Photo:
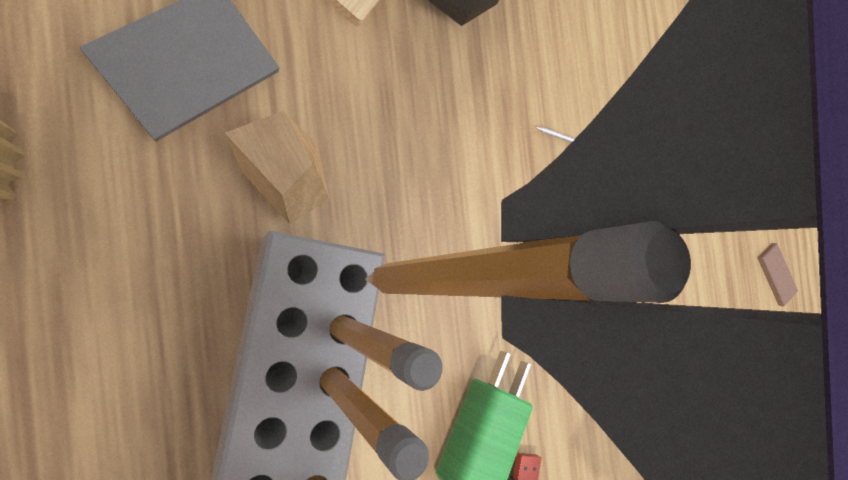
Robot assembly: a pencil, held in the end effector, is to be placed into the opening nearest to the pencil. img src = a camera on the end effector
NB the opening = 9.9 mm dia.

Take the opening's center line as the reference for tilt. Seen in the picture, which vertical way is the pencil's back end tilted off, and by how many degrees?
Up, 2°

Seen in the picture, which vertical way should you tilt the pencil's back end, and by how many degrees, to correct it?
Down, 2°
